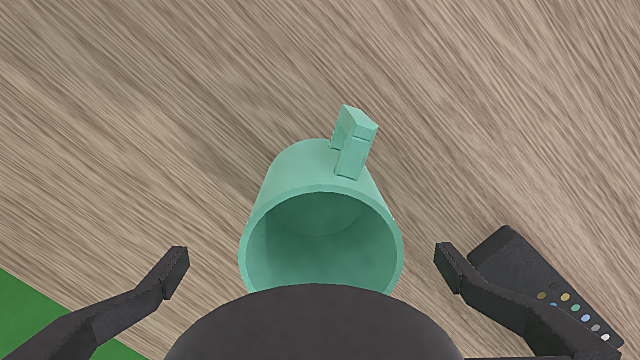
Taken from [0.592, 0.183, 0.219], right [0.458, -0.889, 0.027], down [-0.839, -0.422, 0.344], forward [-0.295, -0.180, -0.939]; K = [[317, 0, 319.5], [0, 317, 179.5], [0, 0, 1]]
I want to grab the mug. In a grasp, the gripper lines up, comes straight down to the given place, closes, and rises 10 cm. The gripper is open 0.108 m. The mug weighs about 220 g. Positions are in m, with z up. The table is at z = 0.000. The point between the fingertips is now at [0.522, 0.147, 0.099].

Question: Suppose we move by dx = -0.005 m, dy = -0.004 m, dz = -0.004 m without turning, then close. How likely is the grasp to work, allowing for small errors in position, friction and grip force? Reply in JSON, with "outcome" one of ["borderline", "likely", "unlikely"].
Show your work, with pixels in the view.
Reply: Open fingertips: [197, 263] and [432, 259]
Their height above the table: 0.095 m
Way in: clear.
Between the pads: nothing. They close 0.005 m short of it.
Answer: {"outcome": "unlikely"}

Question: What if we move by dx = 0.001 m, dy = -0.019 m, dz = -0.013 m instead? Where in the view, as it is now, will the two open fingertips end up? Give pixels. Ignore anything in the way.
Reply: [237, 254] and [458, 250]

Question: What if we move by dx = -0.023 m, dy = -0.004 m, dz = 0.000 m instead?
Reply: [179, 297] and [412, 293]
